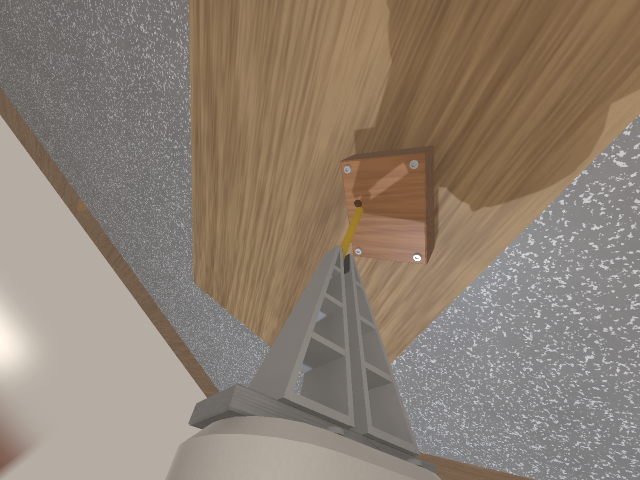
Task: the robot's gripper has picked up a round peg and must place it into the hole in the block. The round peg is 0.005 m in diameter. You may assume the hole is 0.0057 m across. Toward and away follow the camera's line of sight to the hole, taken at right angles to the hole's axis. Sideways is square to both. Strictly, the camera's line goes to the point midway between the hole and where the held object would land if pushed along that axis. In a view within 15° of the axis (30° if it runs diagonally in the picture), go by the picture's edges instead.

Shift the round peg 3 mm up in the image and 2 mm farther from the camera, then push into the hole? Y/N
No. Swing the round peg's back end 23 degrees up in the image and 19 degrees closer to the camera, pivoting on its leading end. Then make that move, and slide it straight in.
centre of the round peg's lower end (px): x=360, y=208
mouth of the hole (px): x=358, y=203
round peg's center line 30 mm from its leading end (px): x=344, y=246
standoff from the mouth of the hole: 6 mm
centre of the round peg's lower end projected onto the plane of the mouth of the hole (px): x=363, y=205
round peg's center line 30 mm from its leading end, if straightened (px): x=338, y=226
